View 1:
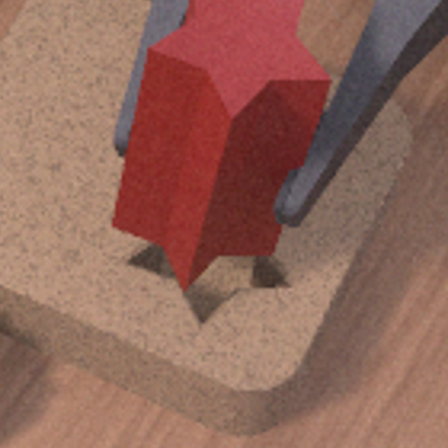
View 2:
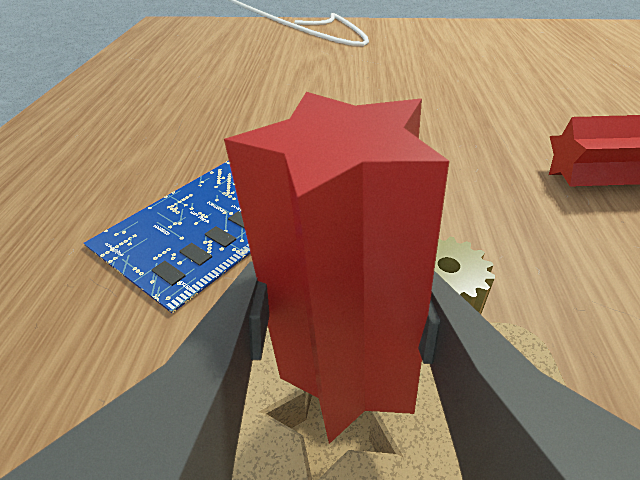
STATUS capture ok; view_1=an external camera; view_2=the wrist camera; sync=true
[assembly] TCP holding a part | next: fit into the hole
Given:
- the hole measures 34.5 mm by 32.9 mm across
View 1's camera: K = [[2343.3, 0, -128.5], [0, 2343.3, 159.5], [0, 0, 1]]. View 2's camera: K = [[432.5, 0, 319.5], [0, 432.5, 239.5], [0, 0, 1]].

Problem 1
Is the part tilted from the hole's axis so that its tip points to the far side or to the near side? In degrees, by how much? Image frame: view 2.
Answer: 1° to the near side

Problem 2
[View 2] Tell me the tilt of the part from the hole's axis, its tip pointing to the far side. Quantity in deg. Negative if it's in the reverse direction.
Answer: -1

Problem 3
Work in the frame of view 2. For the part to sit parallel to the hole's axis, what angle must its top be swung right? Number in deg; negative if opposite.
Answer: 3

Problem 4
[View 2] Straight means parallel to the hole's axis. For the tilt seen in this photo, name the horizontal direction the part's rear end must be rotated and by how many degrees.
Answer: Right, 3°

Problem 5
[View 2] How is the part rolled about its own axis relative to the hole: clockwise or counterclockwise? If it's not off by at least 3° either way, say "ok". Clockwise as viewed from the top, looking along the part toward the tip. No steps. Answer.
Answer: ok

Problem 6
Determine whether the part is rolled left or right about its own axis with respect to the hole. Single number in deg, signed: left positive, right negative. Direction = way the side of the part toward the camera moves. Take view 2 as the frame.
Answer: 1

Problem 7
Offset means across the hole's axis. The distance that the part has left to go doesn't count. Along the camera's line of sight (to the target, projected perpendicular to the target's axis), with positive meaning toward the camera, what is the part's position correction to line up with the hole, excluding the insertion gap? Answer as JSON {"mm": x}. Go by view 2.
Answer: {"mm": 2.9}

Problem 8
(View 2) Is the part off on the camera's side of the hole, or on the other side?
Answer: the other side

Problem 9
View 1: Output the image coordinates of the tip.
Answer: [195, 218]

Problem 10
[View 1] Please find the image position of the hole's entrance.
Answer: [211, 249]

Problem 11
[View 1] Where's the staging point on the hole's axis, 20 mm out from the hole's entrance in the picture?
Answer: [220, 196]

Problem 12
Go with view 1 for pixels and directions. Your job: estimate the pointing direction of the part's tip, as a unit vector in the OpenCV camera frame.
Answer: [-0.02, 0.52, 0.86]

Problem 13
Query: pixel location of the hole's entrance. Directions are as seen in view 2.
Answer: [334, 411]

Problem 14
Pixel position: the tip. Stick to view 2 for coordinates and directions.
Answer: [350, 376]

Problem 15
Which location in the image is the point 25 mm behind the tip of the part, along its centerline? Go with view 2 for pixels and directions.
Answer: [347, 309]

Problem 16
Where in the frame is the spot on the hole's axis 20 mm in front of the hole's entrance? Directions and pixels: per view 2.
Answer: [335, 369]

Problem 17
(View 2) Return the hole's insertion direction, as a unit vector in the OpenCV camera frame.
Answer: [0.01, 0.75, 0.67]

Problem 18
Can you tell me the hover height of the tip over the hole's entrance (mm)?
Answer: 12.6

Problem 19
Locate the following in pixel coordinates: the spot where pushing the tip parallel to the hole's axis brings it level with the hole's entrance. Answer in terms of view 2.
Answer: [348, 401]

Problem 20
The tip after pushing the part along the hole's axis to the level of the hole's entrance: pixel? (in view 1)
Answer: [189, 251]

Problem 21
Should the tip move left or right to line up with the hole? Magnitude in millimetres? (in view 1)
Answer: 4.4 mm right
